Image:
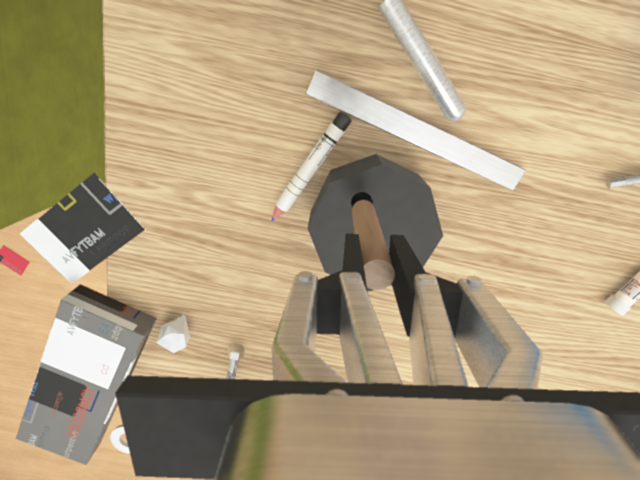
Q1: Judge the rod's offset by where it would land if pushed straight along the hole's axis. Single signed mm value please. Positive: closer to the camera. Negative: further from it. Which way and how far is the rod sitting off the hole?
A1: 1.2
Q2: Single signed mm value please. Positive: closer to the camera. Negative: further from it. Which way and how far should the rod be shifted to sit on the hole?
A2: -1.2
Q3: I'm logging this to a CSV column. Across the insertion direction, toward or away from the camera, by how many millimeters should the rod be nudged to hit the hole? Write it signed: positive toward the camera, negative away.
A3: -1.2
